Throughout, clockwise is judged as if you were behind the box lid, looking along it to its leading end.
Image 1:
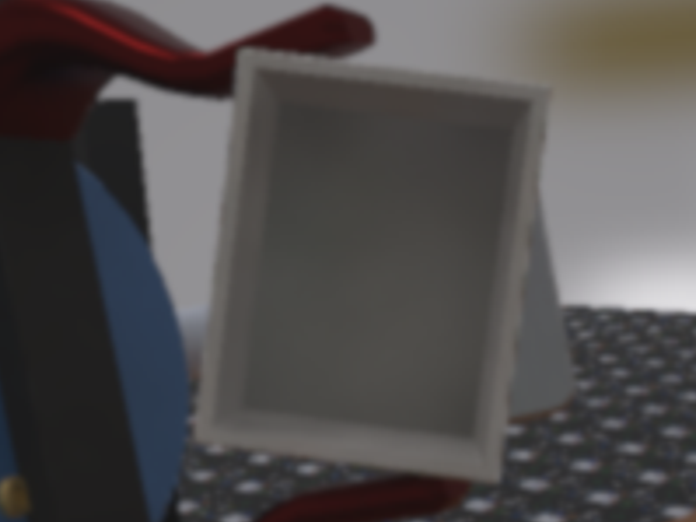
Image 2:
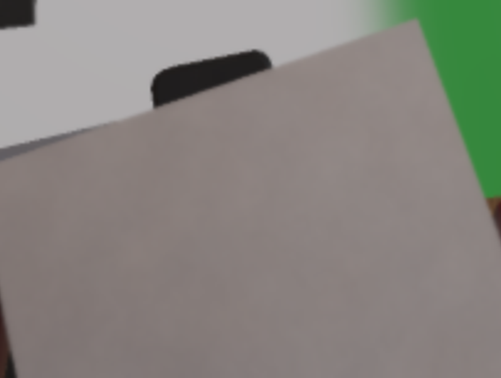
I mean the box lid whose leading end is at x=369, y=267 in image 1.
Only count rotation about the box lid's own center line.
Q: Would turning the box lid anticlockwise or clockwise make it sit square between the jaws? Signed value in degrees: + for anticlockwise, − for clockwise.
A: -19
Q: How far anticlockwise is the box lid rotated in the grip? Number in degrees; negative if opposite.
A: 19
